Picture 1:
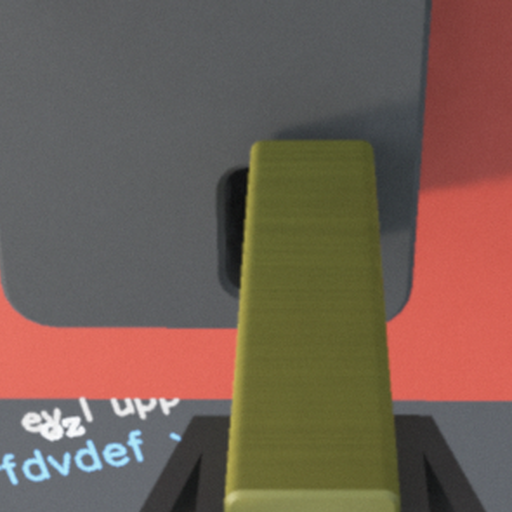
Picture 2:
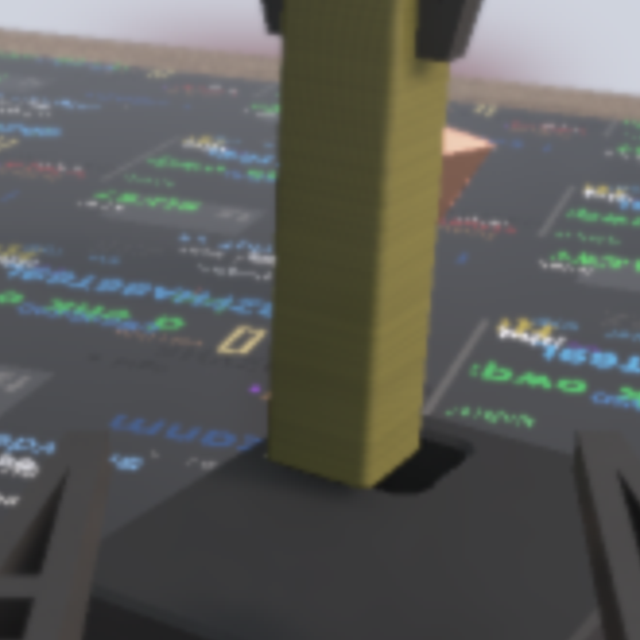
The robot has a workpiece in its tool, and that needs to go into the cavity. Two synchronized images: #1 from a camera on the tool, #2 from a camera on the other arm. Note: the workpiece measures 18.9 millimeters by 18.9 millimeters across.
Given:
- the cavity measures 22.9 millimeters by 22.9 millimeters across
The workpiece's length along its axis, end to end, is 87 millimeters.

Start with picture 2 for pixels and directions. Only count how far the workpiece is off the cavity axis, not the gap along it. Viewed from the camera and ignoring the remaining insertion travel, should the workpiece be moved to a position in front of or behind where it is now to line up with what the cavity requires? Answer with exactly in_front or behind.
behind

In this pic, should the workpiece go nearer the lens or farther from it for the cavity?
Farther

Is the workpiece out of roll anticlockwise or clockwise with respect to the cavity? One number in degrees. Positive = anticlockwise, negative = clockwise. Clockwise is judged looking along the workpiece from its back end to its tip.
1

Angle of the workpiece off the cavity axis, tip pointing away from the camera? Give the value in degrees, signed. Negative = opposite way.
1
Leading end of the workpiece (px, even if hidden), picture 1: x=312, y=193
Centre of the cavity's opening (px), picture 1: x=295, y=235
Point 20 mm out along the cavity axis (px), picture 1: x=295, y=301
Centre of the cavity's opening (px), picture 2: x=382, y=451
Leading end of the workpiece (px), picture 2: x=343, y=454
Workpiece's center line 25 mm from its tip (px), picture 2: x=351, y=308
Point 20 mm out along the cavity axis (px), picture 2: x=389, y=338
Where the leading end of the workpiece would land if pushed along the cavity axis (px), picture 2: x=342, y=466
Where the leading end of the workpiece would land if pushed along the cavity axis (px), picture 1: x=312, y=187
